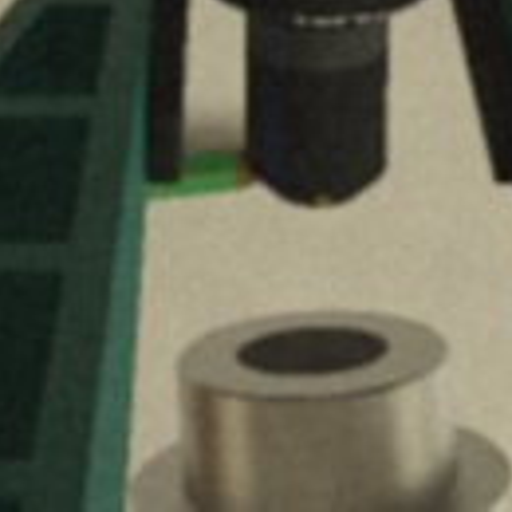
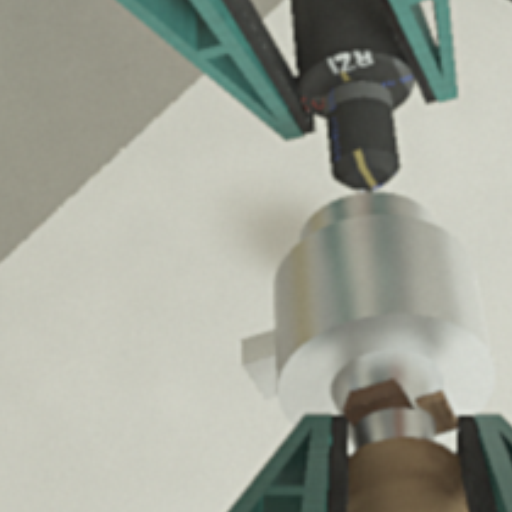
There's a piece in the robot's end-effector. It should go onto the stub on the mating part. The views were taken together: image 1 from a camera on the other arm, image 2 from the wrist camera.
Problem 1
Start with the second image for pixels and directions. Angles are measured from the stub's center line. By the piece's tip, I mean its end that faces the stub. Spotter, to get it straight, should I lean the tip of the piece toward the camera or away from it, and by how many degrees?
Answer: Toward the camera, 15°
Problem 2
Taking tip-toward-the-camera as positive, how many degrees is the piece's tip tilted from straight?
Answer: -15 degrees
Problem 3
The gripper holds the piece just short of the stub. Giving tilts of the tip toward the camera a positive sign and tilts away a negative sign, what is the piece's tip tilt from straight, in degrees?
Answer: -15°
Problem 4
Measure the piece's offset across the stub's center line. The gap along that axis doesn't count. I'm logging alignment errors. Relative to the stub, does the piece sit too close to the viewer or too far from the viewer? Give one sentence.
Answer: It sits too close to the viewer.
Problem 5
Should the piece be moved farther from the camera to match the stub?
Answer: Yes
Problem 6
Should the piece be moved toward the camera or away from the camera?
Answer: away from the camera
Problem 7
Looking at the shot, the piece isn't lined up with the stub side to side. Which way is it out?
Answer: Left
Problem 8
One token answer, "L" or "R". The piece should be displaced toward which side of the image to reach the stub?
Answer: R
